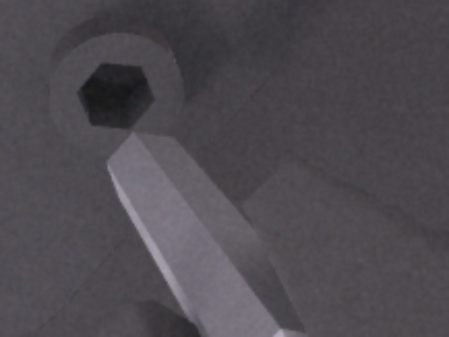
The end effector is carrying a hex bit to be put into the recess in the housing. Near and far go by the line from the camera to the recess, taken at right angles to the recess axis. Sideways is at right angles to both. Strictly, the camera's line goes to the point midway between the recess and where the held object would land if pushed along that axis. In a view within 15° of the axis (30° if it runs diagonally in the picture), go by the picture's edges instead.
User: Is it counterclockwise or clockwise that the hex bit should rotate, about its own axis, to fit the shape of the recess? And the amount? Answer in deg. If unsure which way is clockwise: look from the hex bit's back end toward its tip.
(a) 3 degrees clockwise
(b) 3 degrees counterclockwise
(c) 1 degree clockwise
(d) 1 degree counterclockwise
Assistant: b
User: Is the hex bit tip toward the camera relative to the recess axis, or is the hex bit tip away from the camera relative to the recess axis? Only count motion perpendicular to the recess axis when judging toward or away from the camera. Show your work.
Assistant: Tip at (145, 166), recess at (115, 96)
Gap along the axis ≈ 14.6 mm
Pushed straight in, it lands at (135, 128)
Its miss has a component of 36.3 px away from the camera
Scale that way ≈ 7.48 px/mm
Offset = 36.3 / 7.48 = 4.9 mm
Answer: away
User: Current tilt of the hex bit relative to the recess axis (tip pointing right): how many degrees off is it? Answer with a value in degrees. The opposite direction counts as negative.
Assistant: -5
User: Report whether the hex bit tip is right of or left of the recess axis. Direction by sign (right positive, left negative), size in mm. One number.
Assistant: 1.3
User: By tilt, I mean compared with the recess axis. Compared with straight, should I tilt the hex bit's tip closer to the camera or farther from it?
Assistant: Closer to the camera.
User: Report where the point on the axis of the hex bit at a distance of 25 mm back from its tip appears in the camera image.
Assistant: (183, 220)
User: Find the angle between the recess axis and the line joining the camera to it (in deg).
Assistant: 17
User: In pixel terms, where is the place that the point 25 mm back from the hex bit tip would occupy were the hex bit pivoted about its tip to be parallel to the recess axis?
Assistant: (168, 248)
